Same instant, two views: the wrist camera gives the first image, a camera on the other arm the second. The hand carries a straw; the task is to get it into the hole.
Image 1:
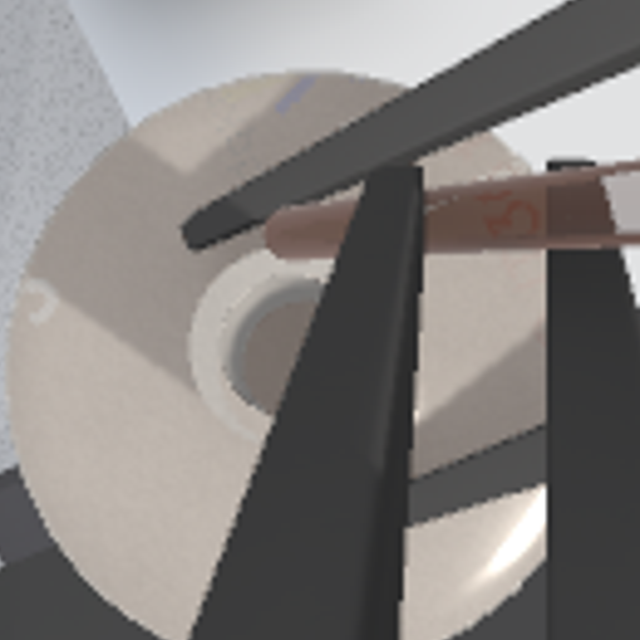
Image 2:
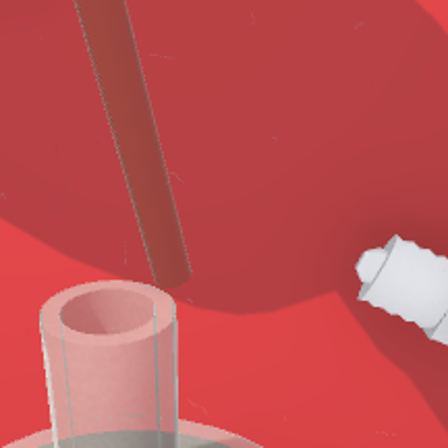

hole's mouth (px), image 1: (291, 346)
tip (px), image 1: (290, 233)
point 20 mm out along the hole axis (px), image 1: (279, 331)
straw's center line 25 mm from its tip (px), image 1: (380, 225)
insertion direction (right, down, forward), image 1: [-0.01, 0.17, 0.99]
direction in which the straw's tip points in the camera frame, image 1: [-0.31, 0.08, 0.95]
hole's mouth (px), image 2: (107, 311)
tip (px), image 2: (172, 275)
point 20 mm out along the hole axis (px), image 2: (96, 151)
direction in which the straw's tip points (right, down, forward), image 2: [0.25, 0.63, 0.74]
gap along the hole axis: 6.3 mm
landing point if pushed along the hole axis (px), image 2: (173, 322)
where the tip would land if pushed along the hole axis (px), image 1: (293, 241)
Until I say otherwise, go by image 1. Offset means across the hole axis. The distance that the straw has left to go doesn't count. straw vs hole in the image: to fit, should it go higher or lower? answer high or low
low
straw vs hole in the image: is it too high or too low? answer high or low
high
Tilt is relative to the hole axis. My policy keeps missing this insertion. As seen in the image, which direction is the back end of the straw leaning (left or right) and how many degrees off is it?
Right, 17 degrees
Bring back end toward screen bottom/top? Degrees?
Toward screen top, 4°
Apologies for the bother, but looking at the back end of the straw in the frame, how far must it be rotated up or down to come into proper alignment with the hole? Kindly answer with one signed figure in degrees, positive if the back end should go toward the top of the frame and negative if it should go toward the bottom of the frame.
+4°
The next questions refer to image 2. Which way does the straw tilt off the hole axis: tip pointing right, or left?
right
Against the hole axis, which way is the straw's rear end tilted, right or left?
left
